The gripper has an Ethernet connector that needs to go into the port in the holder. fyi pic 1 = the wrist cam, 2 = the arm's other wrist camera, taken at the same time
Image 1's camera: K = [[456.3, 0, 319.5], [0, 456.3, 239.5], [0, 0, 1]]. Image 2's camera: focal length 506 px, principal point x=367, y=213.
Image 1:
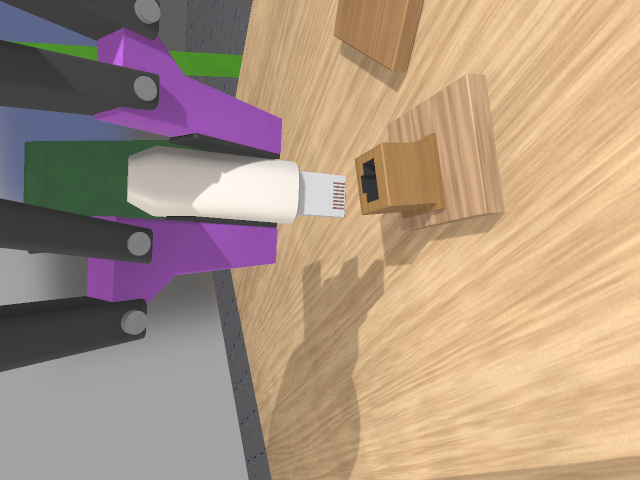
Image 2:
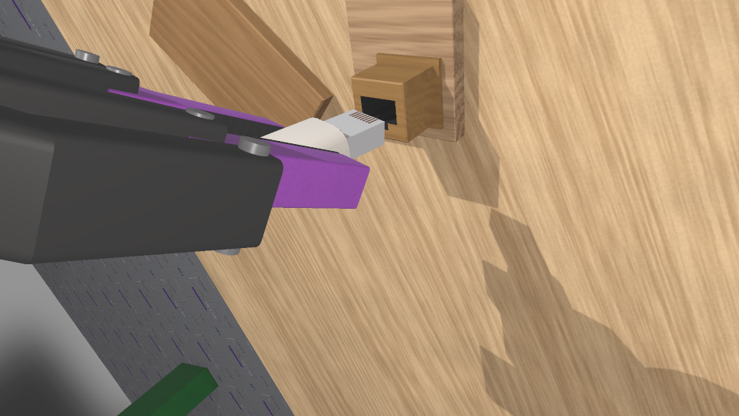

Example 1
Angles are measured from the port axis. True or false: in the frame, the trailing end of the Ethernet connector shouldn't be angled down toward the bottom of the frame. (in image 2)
False

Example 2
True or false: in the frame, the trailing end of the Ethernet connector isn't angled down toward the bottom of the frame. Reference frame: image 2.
True

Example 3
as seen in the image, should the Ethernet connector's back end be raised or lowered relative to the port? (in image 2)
it should be lowered.

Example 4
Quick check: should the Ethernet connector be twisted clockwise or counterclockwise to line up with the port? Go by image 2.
counterclockwise

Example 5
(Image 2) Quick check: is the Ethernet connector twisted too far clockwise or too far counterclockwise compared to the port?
clockwise

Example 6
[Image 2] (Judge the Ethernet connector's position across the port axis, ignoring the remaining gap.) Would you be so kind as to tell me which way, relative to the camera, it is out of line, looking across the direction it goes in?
Toward the camera

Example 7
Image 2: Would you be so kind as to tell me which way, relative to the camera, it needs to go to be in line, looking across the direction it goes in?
Away from the camera

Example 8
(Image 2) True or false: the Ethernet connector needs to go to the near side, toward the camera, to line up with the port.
False

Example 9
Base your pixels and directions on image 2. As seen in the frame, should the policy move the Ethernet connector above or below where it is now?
Above

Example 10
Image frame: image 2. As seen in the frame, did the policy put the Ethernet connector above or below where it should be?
Below

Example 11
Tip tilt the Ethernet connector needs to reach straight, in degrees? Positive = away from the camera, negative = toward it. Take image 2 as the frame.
+5°

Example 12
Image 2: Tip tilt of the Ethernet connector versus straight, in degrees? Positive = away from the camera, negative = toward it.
-5°
